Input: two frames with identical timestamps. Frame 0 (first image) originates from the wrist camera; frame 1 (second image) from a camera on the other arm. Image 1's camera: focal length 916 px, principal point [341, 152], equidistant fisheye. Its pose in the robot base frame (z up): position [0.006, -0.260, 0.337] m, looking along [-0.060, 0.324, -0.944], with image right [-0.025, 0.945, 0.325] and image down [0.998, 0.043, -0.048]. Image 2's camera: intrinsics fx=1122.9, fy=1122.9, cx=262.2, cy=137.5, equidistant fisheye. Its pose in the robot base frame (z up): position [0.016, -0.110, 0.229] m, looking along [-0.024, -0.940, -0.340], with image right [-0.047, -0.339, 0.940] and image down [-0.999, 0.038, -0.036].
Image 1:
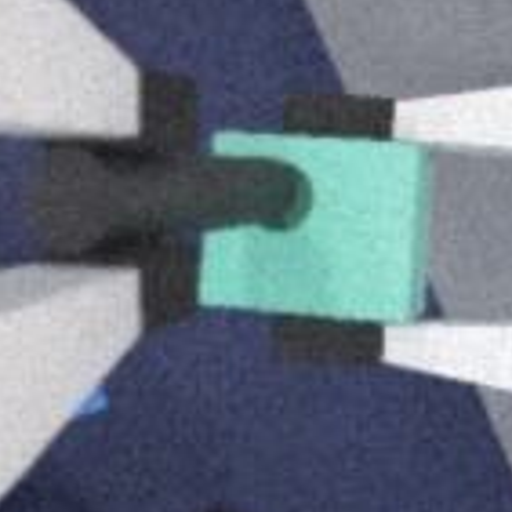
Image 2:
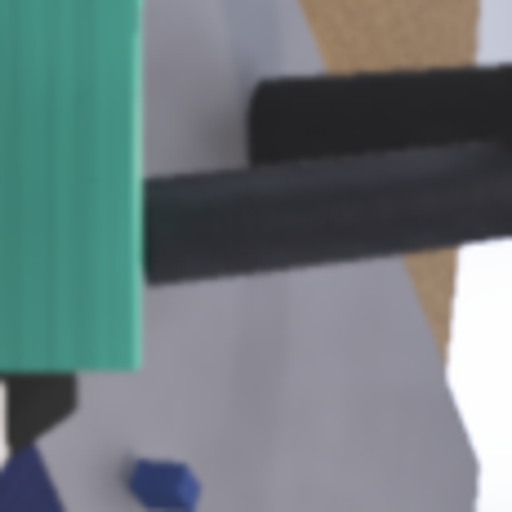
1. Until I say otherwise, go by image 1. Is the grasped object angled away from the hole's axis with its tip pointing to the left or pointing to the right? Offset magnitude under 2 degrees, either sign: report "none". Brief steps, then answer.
Tip at [266, 189]
50 mm back along its center line: [145, 196]
If it were straight, that would be at [171, 157]
The difference has a component of 26.8 px to the left
At about 7.15 px/mm, that's 26.8 / 7.15 = 3.7 mm
Its tail end leans asin(3.7 / 50) = 4° that way, so its tip points to the right
So: right
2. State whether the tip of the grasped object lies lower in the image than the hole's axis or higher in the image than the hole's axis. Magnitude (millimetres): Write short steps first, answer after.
Tip at [266, 189], hole at [279, 196]
Gap along the axis ≈ 1.6 mm
Pushed straight in, it lands at [268, 190]
Its miss has a component of 6.6 px toward the top of the picture
Scale that way ≈ 5.45 px/mm
Offset = 6.6 / 5.45 = 1.2 mm
So: higher, 1.2 mm
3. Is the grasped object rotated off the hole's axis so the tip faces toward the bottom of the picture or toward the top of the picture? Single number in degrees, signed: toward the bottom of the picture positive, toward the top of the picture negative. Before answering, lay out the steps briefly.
Tip at [266, 189]
50 mm back along its center line: [145, 196]
If it were straight, that would be at [171, 157]
The difference has a component of 39.0 px toward the bottom of the picture
At about 7.68 px/mm, that's 39.0 / 7.68 = 5.1 mm
Its tail end leans asin(5.1 / 50) = 6° that way, so its tip points toward the top of the picture
So: -6
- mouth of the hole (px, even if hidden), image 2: [128, 224]
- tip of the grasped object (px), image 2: [142, 233]
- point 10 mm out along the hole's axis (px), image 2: [221, 224]
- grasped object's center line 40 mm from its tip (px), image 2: [482, 193]
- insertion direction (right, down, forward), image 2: [-0.99, -0.01, -0.16]
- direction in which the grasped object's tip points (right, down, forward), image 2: [-0.97, 0.10, -0.22]
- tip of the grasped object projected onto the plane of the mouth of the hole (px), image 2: [127, 233]
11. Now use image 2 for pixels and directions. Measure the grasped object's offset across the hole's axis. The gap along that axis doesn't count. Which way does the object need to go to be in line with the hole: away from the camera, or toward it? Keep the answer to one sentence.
It needs to go toward the camera.
